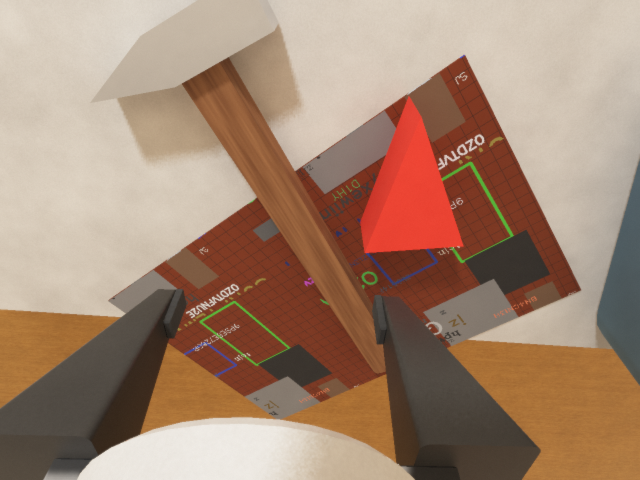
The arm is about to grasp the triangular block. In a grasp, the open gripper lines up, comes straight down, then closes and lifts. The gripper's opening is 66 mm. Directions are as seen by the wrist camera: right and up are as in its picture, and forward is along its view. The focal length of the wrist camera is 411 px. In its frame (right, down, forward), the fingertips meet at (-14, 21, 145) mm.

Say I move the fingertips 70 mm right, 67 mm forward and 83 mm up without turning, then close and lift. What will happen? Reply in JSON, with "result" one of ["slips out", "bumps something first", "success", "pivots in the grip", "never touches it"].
{"result": "success"}

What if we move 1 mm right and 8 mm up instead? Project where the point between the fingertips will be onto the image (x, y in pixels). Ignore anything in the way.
(282, 276)

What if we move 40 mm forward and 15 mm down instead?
(287, 319)
